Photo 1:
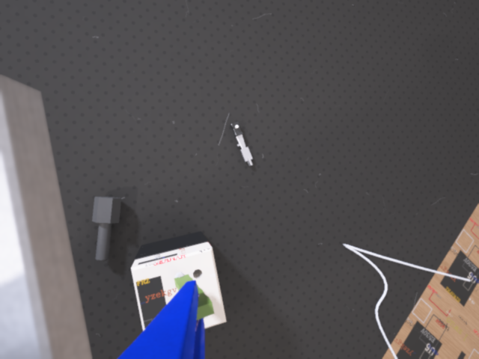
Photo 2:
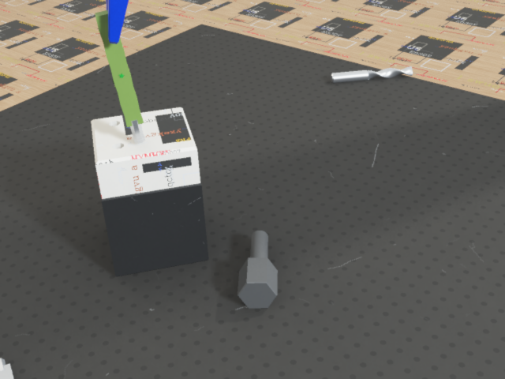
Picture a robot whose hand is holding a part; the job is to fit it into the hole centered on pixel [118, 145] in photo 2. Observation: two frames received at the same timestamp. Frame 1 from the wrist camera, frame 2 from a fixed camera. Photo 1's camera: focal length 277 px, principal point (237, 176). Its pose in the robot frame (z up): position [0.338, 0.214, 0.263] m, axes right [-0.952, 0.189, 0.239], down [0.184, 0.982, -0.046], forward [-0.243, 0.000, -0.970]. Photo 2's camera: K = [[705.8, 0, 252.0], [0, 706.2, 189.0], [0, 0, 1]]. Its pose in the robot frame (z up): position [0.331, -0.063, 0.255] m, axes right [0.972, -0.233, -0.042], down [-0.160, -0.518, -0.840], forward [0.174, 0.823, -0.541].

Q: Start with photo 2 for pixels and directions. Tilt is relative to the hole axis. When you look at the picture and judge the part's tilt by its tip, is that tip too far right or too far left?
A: The tip is too far right.
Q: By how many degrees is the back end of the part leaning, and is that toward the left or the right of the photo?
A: 6°, toward the left.
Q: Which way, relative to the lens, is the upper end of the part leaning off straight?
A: Toward the lens
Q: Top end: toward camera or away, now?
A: toward
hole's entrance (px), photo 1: (197, 274)
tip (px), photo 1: (179, 276)
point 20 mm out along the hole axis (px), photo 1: (201, 284)
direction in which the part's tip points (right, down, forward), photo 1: [-0.33, 0.15, 0.93]
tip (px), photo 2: (139, 140)
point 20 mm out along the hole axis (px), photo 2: (112, 111)
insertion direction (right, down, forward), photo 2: [0.04, 0.84, 0.54]
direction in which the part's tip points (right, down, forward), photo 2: [0.13, 0.77, 0.62]
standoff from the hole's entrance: 2.5 mm
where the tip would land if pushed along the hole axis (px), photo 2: (140, 144)
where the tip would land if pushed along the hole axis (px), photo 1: (179, 275)
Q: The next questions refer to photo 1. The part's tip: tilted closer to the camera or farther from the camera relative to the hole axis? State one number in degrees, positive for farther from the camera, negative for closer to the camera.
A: 4
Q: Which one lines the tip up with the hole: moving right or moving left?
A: right
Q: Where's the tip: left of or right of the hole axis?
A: left
